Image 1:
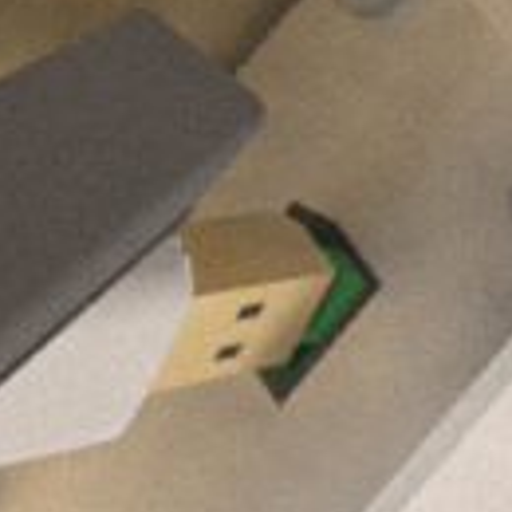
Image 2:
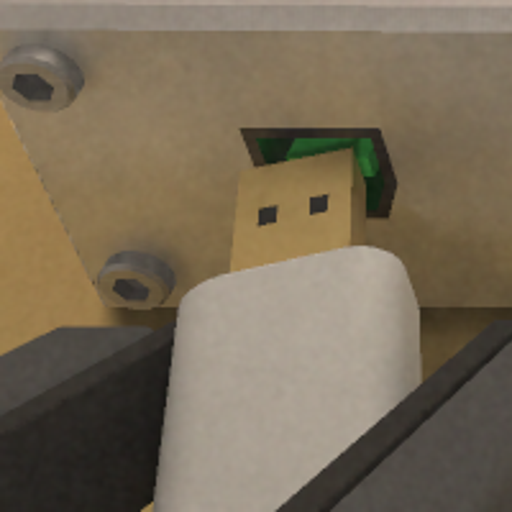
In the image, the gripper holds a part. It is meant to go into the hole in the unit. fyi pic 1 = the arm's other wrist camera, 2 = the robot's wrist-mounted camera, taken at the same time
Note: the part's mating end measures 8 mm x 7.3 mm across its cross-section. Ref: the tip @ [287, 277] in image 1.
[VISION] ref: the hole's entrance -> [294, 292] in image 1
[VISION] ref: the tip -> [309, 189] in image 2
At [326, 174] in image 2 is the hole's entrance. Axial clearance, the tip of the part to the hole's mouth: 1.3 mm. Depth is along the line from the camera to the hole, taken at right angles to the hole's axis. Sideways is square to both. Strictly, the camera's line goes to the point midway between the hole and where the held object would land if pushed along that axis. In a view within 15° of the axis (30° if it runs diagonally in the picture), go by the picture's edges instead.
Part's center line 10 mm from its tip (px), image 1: [153, 301]
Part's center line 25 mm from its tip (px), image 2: [295, 455]
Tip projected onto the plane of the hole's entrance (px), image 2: [315, 177]
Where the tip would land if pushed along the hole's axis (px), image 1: [300, 279]
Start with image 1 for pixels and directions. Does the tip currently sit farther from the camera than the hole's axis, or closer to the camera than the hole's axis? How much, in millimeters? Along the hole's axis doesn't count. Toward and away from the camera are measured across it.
0 mm
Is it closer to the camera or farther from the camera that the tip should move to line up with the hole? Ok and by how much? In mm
0 mm
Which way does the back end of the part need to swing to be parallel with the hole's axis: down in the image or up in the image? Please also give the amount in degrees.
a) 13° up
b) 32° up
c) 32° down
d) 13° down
a
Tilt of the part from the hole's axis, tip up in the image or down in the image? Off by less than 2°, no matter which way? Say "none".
Up
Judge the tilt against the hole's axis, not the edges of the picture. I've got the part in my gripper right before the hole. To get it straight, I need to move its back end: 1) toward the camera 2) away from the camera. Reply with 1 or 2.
1
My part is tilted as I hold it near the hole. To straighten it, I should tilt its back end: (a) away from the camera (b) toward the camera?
b
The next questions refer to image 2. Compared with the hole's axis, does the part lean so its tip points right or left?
Left
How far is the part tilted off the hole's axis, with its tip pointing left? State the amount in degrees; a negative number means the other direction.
16
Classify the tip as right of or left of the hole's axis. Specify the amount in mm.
Left, 1 mm
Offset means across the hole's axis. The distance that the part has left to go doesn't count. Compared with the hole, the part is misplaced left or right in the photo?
Left
